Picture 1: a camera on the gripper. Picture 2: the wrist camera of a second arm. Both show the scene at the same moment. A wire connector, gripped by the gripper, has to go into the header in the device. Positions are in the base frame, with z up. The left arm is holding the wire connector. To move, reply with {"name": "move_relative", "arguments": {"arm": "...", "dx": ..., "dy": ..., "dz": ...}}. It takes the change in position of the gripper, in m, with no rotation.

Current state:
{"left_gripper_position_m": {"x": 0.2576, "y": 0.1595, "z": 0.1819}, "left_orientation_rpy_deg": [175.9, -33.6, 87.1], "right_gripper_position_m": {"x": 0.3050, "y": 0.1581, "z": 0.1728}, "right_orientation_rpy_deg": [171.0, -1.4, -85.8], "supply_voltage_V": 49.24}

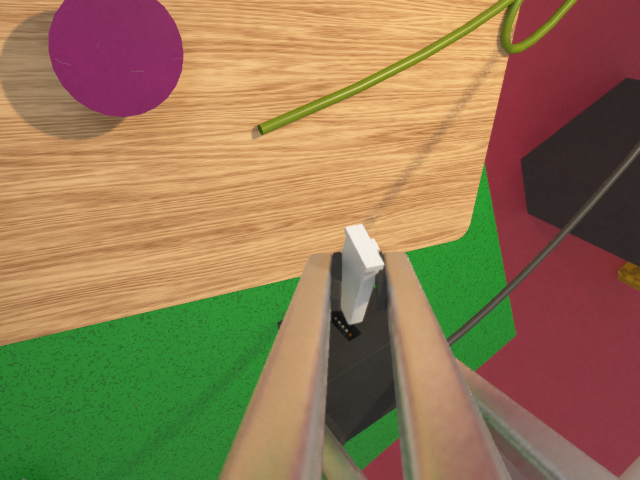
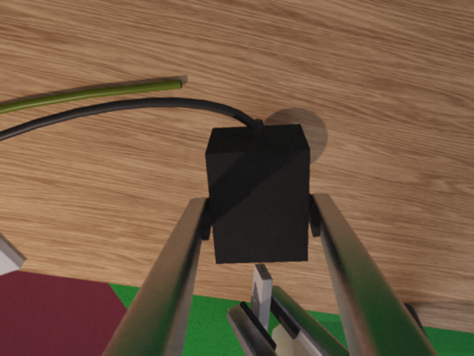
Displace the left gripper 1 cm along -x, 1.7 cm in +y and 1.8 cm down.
{"name": "move_relative", "arguments": {"arm": "left", "dx": -0.0100, "dy": 0.0170, "dz": -0.0180}}
